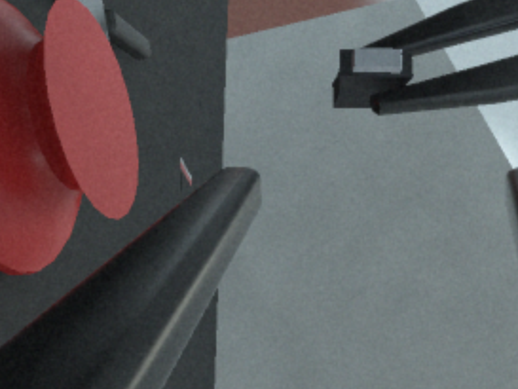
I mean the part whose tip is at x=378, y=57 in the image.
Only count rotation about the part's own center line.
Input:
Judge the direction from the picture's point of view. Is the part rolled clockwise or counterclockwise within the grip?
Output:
Clockwise
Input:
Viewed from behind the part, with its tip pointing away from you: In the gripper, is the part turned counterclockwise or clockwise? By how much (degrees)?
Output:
Counterclockwise, 17 deg
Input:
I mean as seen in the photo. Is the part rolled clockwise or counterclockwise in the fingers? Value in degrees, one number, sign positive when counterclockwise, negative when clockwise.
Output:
-17
